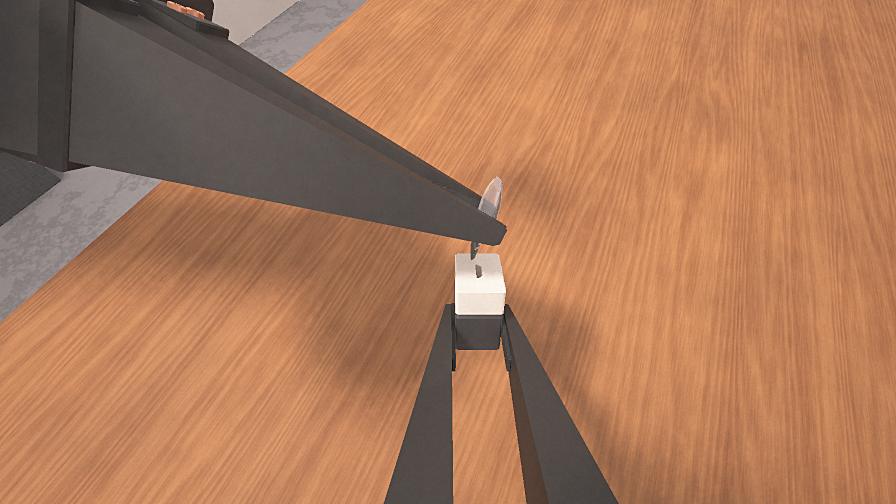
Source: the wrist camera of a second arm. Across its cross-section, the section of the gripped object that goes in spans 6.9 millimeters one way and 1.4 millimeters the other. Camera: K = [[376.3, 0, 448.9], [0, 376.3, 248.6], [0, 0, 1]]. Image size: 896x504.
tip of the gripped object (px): (472, 253)
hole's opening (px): (478, 271)
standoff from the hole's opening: 3.6 mm
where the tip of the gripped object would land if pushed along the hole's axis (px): (472, 261)
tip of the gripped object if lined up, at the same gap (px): (479, 262)
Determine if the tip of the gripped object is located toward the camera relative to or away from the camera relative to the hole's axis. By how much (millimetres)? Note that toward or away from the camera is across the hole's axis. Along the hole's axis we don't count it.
away, 5.4 mm
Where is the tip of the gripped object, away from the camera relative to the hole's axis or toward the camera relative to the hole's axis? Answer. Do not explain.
away
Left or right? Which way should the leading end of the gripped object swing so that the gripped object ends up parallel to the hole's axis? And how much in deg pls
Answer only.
right, 12°
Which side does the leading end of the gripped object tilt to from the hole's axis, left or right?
left
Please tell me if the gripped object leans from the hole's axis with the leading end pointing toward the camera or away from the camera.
away
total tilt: 19°
